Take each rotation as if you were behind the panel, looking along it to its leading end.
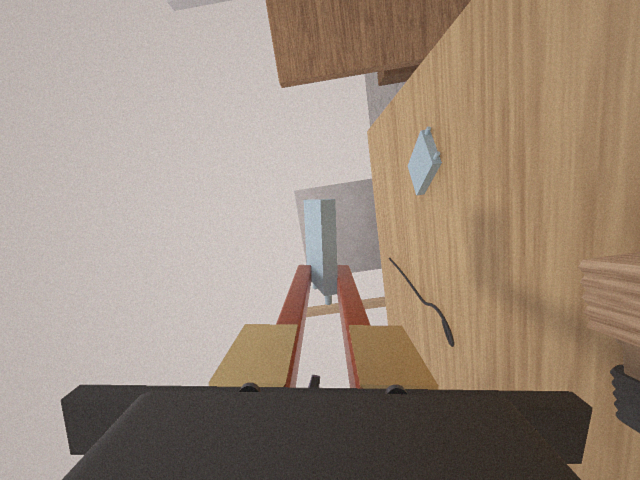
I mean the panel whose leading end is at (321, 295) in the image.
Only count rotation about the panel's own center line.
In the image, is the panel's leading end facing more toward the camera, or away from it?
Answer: Away
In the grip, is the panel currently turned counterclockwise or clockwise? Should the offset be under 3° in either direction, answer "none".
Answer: Counterclockwise
